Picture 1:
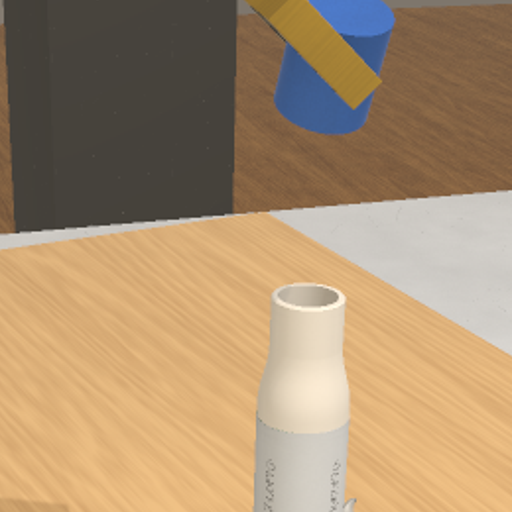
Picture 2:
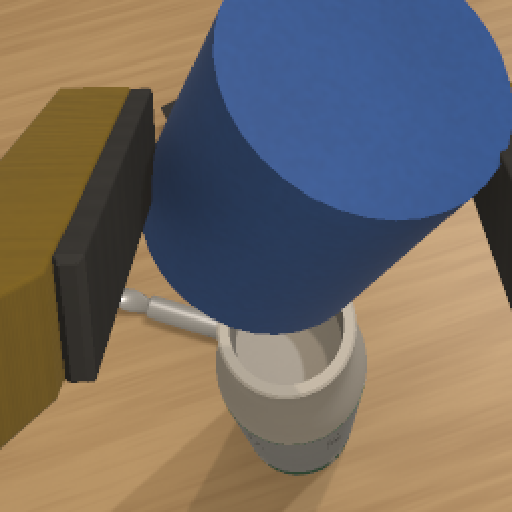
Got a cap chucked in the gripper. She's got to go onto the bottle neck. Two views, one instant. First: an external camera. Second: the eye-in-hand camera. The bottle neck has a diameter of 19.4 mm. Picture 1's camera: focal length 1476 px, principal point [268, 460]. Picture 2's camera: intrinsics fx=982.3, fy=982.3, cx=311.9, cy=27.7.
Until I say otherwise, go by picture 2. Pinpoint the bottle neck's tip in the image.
[286, 324]

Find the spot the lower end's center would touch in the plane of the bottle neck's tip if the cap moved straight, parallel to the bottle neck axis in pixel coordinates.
[280, 317]

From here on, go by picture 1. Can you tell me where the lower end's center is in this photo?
[320, 107]

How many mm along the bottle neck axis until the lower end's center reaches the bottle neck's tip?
49 mm

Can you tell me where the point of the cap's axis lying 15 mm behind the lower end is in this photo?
[334, 54]

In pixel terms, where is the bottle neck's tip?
[308, 295]

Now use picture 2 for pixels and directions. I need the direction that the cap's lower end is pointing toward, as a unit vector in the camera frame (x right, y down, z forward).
[-0.33, 0.53, 0.78]

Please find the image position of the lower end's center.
[262, 210]

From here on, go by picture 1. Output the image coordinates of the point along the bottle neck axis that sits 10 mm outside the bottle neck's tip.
[310, 259]

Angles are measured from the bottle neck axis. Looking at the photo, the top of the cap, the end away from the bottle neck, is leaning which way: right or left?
right

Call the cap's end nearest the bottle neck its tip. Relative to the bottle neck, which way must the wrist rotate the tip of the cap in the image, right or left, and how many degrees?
Right, 10 degrees

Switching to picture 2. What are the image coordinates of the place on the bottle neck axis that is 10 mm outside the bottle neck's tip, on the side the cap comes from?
[283, 309]

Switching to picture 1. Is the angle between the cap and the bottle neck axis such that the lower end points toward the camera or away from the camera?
away

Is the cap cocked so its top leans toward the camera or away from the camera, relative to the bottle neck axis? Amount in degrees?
18° toward

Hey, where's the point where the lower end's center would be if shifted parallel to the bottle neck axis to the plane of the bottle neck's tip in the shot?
[311, 294]

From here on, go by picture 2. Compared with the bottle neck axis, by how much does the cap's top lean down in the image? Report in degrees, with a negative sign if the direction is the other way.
-6

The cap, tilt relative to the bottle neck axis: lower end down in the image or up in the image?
down
